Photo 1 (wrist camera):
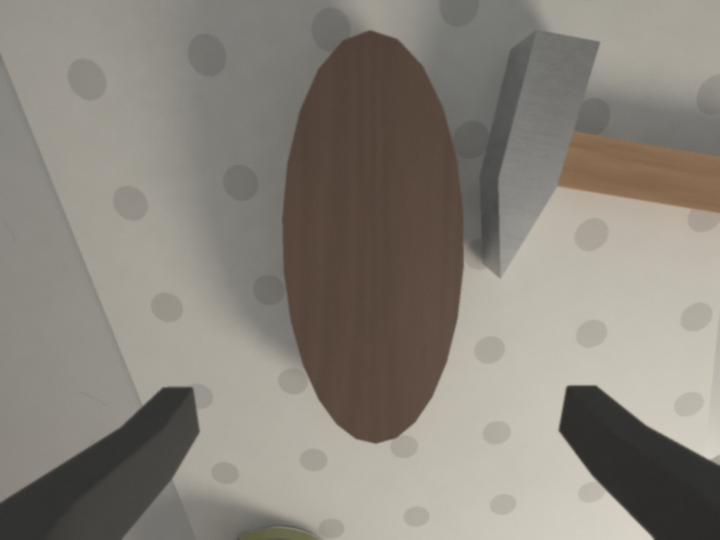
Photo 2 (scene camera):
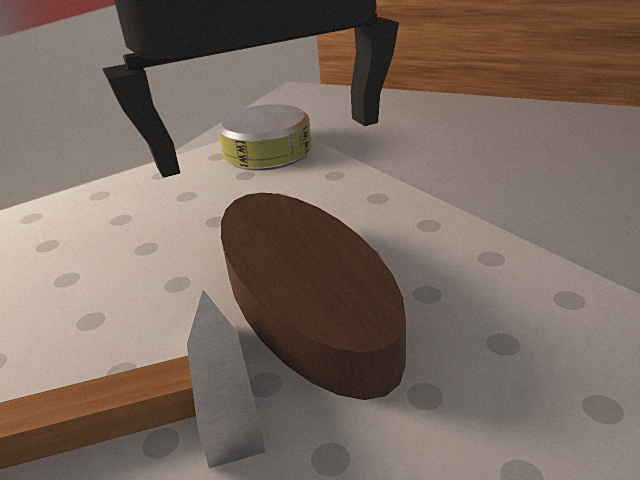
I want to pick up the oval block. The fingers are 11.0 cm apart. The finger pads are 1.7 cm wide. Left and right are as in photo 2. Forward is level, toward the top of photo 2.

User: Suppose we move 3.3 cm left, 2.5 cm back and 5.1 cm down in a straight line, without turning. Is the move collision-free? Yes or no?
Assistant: Yes
